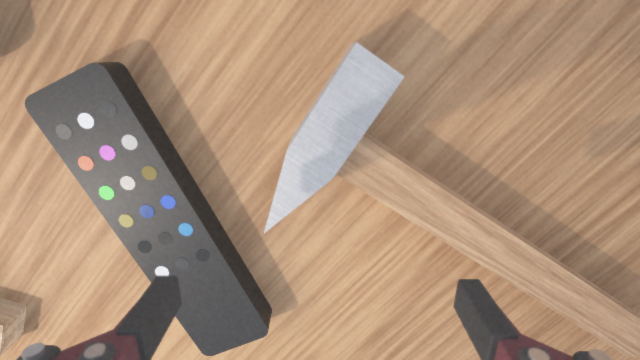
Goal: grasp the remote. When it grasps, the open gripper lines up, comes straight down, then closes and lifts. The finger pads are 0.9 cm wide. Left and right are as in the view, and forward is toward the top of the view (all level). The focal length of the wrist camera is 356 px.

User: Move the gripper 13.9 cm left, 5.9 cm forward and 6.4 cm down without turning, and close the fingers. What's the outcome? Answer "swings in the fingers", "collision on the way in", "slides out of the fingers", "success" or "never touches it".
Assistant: collision on the way in

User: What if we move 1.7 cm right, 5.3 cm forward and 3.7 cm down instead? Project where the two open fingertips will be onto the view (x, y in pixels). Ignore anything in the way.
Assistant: (242, 115) and (482, 118)

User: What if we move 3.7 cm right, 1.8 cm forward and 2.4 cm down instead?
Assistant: (291, 211) and (532, 214)

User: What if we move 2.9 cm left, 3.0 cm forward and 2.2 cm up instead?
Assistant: (21, 246) and (386, 250)

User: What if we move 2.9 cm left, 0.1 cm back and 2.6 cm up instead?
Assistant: (40, 352) and (381, 356)

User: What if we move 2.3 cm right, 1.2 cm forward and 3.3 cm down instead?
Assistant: (261, 217) and (486, 219)

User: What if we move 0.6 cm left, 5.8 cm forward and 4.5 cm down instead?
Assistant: (188, 101) and (419, 104)

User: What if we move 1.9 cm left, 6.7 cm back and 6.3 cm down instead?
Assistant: (203, 318) and (368, 320)

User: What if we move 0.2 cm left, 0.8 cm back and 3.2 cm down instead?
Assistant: (205, 259) and (422, 261)
